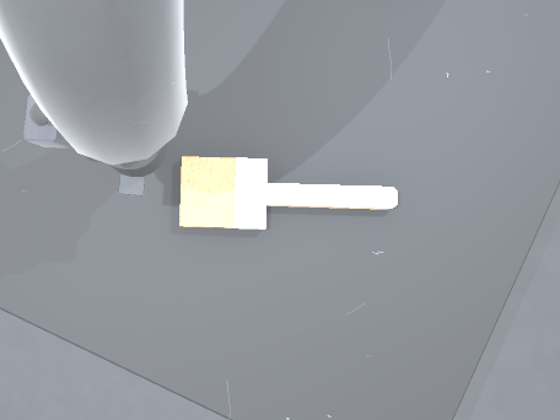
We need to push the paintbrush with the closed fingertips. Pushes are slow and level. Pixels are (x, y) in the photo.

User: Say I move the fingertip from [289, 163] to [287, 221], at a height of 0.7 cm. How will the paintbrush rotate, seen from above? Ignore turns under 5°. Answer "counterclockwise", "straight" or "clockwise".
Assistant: clockwise
